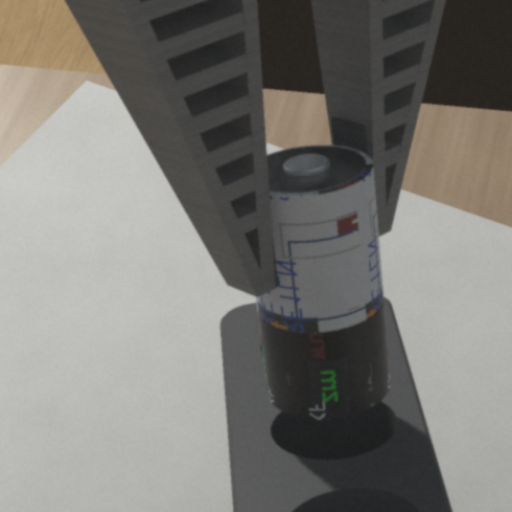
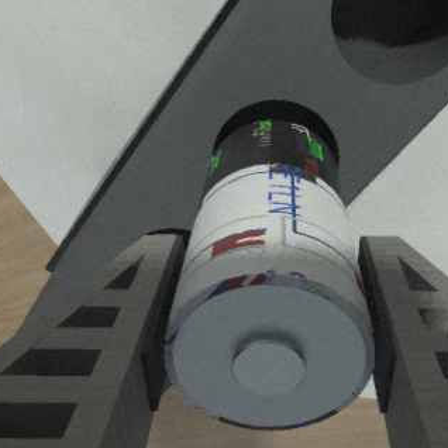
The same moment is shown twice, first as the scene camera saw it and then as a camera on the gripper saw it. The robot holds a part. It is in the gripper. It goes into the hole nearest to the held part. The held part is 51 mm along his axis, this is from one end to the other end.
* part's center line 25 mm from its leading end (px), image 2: (271, 250)
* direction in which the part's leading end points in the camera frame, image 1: [0.12, 0.87, 0.47]
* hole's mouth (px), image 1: (333, 425)
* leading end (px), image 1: (329, 388)
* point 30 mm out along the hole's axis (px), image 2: (275, 236)
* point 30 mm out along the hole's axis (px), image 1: (322, 300)

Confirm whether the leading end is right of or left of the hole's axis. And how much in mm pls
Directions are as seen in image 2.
left, 0.5 mm
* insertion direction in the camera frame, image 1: [0.12, 0.87, 0.47]
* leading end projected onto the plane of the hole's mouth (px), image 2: (273, 163)
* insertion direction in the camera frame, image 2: [0.01, -0.54, 0.84]
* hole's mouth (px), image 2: (275, 162)
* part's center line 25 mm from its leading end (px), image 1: (318, 282)

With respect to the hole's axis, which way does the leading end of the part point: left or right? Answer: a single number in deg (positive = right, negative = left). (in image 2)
0
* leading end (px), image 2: (273, 182)
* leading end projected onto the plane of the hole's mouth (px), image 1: (332, 426)
